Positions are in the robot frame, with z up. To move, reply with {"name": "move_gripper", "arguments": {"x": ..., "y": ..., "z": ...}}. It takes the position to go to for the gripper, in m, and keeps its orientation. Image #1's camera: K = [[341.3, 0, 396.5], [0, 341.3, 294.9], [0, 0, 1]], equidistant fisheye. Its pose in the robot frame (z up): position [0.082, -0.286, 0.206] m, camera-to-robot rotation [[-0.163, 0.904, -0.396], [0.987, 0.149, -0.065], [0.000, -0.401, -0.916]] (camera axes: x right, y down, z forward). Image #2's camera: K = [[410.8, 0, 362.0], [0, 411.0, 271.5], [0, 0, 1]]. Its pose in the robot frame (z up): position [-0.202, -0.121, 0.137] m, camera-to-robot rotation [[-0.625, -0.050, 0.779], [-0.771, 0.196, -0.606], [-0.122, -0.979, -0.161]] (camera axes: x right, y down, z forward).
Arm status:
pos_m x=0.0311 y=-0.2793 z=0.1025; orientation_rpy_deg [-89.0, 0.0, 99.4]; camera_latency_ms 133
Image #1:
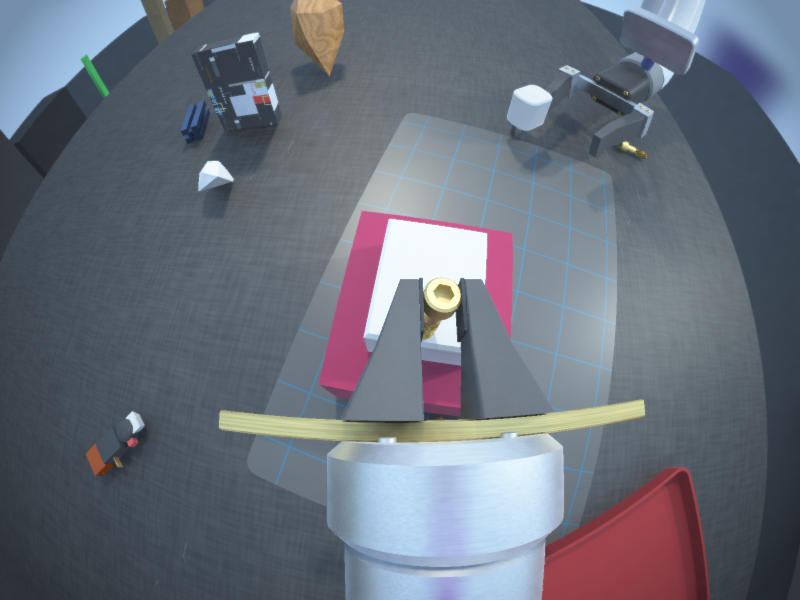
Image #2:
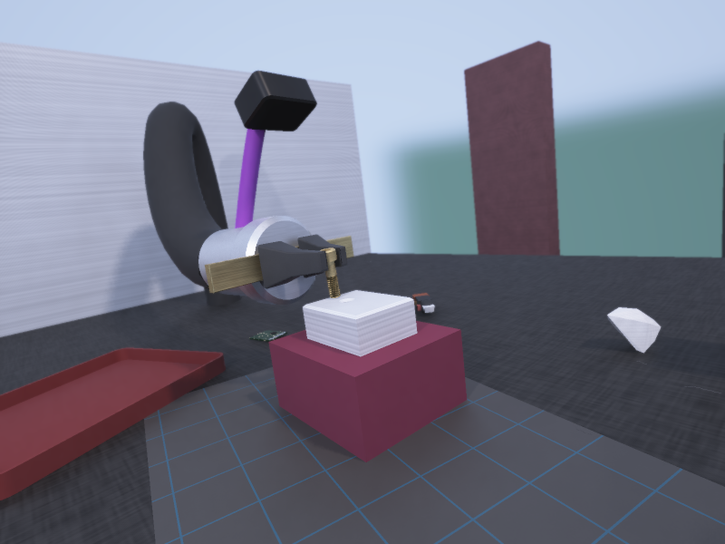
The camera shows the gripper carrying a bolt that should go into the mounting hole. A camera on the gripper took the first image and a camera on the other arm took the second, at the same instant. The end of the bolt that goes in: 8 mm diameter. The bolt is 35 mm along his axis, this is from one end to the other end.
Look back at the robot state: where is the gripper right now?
x=0.0311 y=-0.2793 z=0.1025
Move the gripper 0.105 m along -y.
{"name": "move_gripper", "arguments": {"x": 0.0311, "y": -0.3843, "z": 0.1025}}
